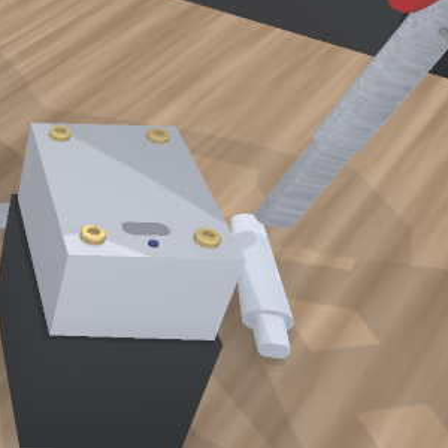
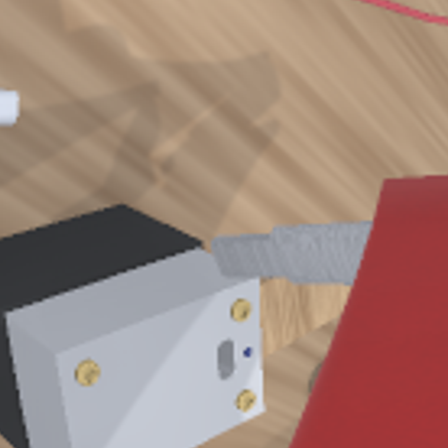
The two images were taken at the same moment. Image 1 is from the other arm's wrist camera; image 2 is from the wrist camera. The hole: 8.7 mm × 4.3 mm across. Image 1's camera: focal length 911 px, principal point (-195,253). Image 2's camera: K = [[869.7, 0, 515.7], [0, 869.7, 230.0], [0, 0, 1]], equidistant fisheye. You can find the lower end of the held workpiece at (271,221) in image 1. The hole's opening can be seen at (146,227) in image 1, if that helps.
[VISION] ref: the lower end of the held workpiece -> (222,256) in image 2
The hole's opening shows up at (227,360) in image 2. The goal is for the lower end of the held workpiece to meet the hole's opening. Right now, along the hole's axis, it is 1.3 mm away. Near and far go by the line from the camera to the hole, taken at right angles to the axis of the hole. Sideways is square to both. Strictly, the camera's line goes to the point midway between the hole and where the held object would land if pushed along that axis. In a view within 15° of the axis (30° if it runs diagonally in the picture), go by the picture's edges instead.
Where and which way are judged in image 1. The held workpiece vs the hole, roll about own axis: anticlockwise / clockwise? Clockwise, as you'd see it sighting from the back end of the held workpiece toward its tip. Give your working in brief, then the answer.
Across its tip, its midline runs from (267,215) to (276,227)
Matched to the hole, that would run from (268,216) to (274,226)
So it's rolled about 12° anticlockwise
So: anticlockwise
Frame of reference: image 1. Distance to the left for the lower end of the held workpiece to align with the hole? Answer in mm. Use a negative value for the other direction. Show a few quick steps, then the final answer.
Tip at (271,221), hole at (146,227)
Gap along the axis ≈ 1.3 mm
Pushed straight in, it lands at (269,226)
Its miss has a component of 116.7 px to the right
Scale that way ≈ 5.62 px/mm
Offset = 116.7 / 5.62 = 20.8 mm
So: 20.8
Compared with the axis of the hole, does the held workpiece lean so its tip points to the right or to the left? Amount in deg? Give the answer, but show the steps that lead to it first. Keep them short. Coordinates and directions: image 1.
Tip at (271,221)
30 mm back along its center line: (380,90)
If it were straight, that would be at (327,80)
The difference has a component of 54.9 px to the right
At about 6.58 px/mm, that's 54.9 / 6.58 = 8.3 mm
Its back end leans asin(8.3 / 30) = 16° that way, so its tip points to the left
So: left, 16°
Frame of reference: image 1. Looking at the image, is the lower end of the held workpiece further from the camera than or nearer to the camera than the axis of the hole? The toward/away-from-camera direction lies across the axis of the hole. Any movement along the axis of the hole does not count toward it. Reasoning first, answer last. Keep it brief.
Image 1: tip at (271,221), hole at (146,227)
Image 2: tip at (222,256), hole at (227,360)
Let g be the gap along the axis, d the offset away from image 1's camera, and s the offset to the right in image 1
s ≈ 20.8 mm
In image 1 it looks 6.8 mm out along the axis: 0.82 g + 0.56 d - 0.04 s = 6.8
In image 2 it looks -10.7 mm out along the axis: 0.73 g - 0.66 d - 0.2 s = -10.7
Solving: g = 1.4 mm, d = 11.5 mm
So: further
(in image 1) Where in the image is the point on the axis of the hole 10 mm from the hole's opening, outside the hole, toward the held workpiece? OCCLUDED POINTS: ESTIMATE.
(158,184)
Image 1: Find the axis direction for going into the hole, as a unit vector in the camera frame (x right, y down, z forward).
[0.00, 0.78, 0.63]
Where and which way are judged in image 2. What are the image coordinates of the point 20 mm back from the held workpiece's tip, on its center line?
(289,255)
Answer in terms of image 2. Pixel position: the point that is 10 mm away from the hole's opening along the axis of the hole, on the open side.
(259,378)
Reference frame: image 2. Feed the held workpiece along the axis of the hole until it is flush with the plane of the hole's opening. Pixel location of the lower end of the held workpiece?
(217,254)
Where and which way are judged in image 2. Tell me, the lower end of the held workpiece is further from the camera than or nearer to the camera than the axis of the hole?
nearer
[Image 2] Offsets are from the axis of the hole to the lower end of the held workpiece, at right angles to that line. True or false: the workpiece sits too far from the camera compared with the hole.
False
